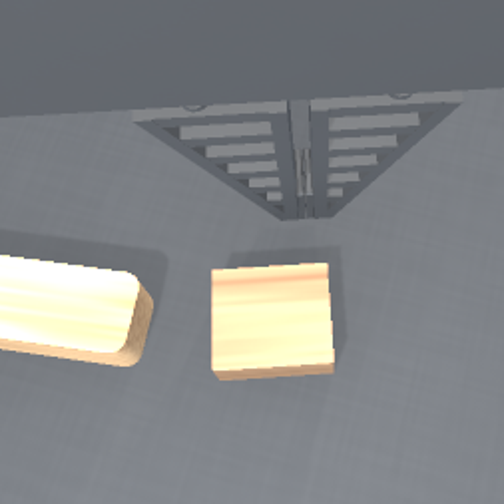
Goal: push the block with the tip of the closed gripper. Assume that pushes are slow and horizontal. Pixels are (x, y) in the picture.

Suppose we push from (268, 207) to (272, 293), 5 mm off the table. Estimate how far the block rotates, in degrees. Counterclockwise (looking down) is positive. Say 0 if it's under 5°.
0

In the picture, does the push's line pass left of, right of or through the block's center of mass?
Through it

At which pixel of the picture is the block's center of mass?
(273, 322)
